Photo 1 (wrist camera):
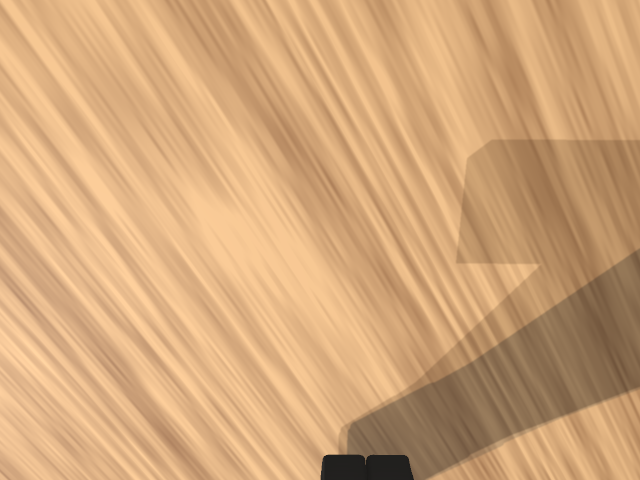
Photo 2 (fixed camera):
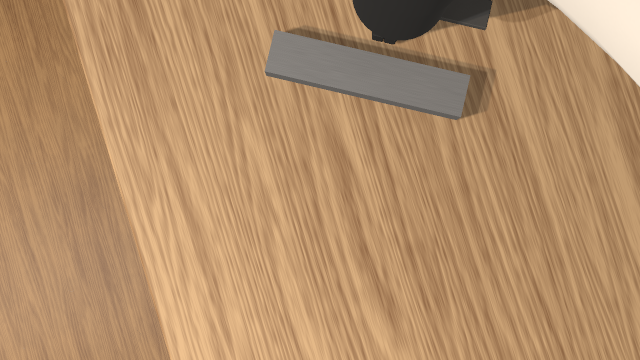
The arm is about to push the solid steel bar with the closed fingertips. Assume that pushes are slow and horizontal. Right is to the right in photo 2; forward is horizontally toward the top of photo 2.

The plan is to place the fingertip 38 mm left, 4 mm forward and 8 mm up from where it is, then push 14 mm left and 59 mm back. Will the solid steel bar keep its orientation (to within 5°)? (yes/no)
no
